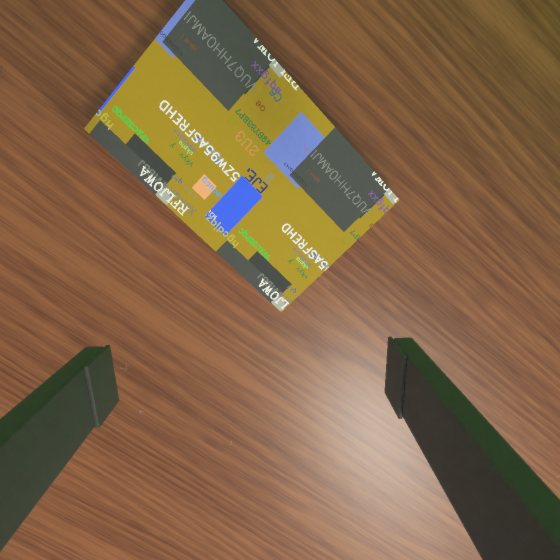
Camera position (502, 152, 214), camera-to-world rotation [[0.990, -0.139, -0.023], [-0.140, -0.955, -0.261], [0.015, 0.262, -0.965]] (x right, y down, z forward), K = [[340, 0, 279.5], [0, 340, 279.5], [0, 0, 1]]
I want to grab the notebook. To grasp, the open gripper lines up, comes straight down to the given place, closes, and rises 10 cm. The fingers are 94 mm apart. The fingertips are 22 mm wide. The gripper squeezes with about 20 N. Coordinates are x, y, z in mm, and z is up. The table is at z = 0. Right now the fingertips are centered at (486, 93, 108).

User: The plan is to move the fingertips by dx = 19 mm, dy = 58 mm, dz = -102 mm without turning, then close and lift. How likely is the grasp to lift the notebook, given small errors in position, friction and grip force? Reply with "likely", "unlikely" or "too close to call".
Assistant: unlikely

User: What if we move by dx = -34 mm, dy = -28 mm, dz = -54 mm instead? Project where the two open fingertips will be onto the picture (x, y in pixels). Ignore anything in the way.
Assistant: (113, 374) and (292, 369)

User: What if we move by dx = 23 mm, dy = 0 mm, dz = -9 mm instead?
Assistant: (186, 352) and (439, 345)

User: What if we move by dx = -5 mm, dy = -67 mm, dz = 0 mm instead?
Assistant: (147, 524) and (382, 516)

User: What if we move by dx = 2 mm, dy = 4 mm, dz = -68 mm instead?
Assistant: (175, 299) and (349, 294)

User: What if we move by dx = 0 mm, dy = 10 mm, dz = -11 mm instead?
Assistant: (121, 332) and (374, 325)

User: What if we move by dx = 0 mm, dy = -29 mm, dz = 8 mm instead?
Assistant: (127, 458) and (397, 449)

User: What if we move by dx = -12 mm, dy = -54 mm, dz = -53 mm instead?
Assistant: (165, 413) and (339, 407)
